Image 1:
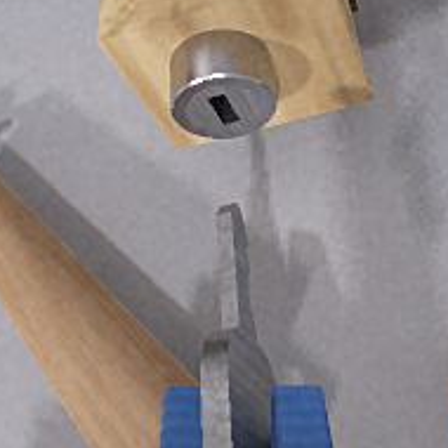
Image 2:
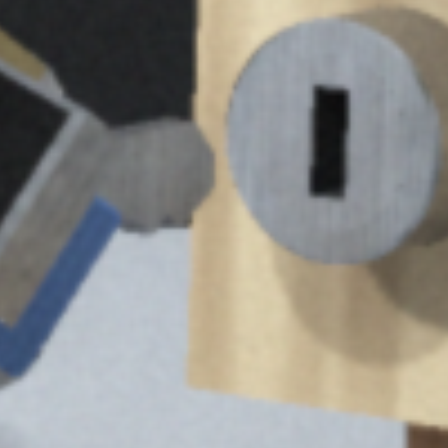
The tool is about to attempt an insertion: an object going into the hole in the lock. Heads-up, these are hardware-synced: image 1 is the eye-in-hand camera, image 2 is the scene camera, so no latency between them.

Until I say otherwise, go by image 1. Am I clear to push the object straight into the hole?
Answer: Yes. It's lined up and straight, so push it straight in.
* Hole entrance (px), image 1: x=224, y=109
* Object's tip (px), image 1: x=230, y=207
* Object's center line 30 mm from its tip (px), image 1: x=245, y=412
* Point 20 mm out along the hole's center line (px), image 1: x=231, y=209
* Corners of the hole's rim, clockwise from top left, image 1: x=206, y=98, x=224, y=93, x=240, y=120, x=223, y=124
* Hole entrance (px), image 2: x=329, y=142
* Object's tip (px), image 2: x=200, y=169
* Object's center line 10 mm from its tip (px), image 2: x=130, y=185
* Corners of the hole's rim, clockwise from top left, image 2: x=313, y=84, x=350, y=89, x=345, y=200, x=309, y=195
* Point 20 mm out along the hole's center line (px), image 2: x=198, y=171
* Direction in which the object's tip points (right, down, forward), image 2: [0.50, -0.14, 0.86]
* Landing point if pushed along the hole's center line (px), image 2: x=330, y=140
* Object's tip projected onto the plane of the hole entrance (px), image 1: x=223, y=109
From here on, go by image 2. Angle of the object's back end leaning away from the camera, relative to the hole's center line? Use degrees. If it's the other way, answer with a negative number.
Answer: 0
